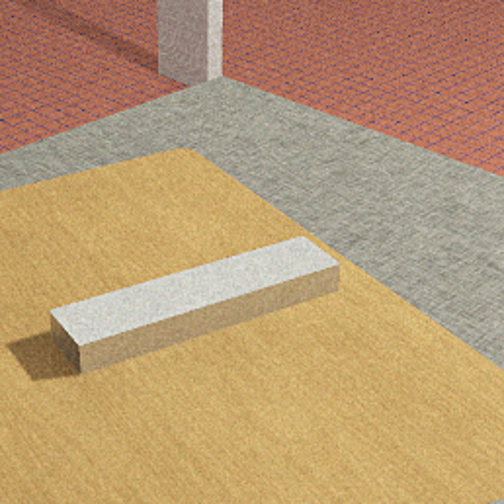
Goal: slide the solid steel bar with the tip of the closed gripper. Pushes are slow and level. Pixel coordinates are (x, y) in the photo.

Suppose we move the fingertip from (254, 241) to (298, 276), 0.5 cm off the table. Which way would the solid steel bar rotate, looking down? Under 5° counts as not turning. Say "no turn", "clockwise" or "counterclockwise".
clockwise

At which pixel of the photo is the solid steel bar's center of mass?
(200, 300)

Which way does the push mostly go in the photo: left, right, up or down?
right
